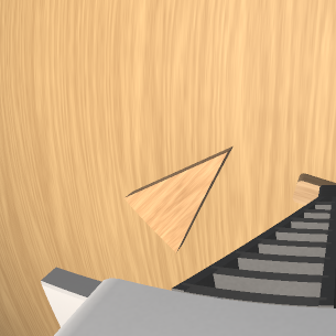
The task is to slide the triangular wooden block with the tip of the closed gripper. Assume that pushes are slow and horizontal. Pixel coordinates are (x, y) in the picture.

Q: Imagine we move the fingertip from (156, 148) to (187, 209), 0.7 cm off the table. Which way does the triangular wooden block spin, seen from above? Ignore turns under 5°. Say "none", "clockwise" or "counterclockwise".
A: clockwise
